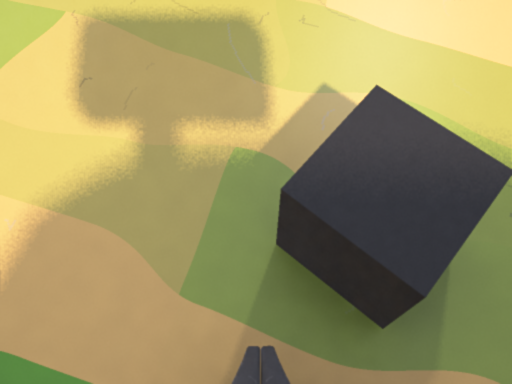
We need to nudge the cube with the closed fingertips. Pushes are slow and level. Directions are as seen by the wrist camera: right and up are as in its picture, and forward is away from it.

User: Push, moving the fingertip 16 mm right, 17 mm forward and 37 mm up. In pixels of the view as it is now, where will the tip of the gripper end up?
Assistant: [314, 216]

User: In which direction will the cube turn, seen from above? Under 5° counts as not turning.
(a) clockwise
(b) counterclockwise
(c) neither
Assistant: a
